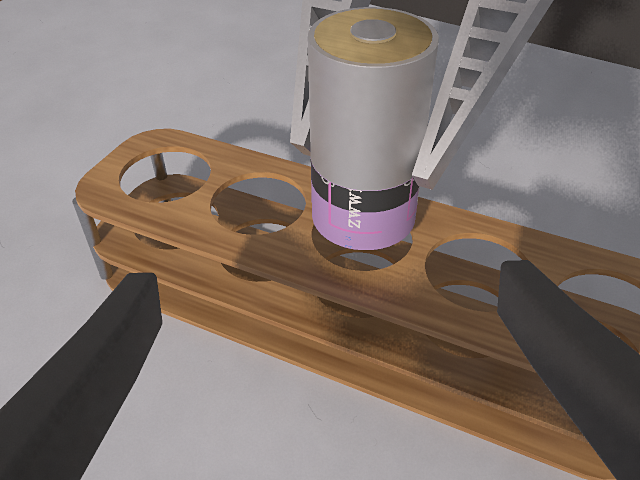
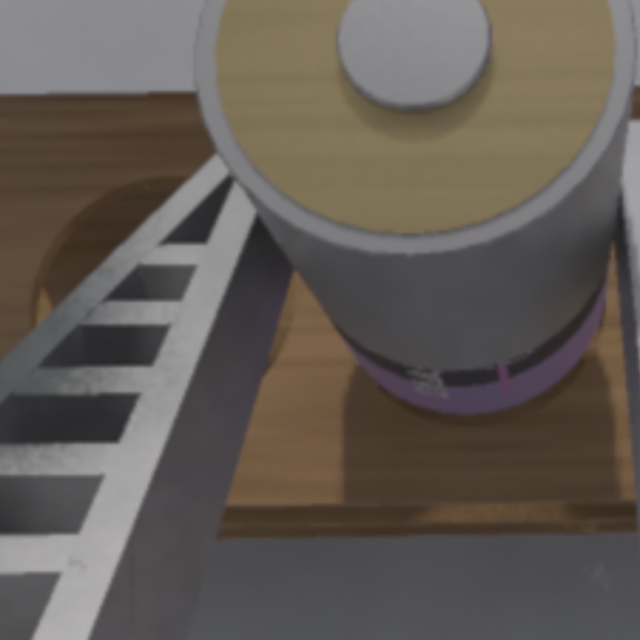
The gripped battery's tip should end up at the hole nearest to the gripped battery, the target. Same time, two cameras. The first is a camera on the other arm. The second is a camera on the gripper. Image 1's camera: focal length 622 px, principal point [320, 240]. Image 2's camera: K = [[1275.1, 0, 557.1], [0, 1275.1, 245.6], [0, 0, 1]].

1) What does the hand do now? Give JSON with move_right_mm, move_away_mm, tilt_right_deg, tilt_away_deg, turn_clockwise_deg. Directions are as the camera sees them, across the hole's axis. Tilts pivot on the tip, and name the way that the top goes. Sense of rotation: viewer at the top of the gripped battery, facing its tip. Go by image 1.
{"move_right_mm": -0.1, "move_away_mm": -0.2, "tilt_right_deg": 0, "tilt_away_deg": 0, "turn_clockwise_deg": 0}
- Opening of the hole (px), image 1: [362, 233]
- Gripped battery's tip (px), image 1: [363, 214]
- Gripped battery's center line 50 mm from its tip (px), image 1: [370, 73]
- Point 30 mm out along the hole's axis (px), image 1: [366, 160]
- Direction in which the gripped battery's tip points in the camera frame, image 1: [0.01, 0.72, 0.70]
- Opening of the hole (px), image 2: [473, 295]
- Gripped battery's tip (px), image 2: [469, 277]
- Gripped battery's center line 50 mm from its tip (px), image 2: [429, 105]
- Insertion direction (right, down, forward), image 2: [0.00, 0.31, 0.95]
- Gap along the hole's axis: 8.3 mm
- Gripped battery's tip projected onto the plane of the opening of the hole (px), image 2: [473, 296]
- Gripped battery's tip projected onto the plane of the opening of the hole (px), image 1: [362, 233]
